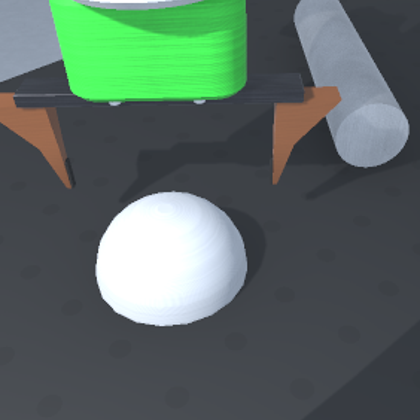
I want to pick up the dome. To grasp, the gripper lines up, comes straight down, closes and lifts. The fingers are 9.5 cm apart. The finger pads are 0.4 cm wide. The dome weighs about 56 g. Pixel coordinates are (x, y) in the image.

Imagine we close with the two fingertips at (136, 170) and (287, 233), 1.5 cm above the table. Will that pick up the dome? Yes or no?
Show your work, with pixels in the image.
Way in: clear.
Between the pads: nothing. They close 0.1 cm to the side of it.
Answer: No
